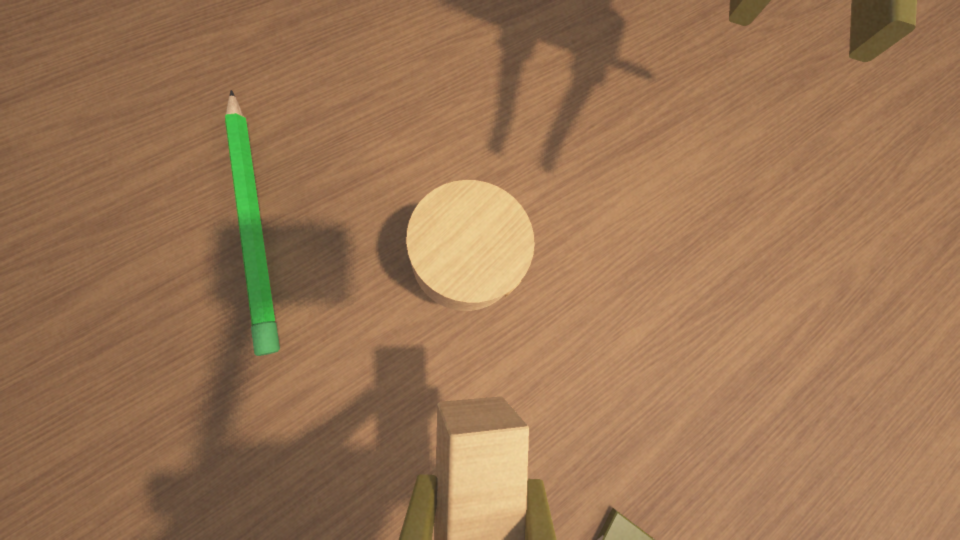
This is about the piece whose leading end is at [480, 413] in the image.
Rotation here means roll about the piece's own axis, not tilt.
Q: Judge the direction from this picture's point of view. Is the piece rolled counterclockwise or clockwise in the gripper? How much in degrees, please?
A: Counterclockwise, 17.1°
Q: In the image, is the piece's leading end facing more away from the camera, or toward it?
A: Toward
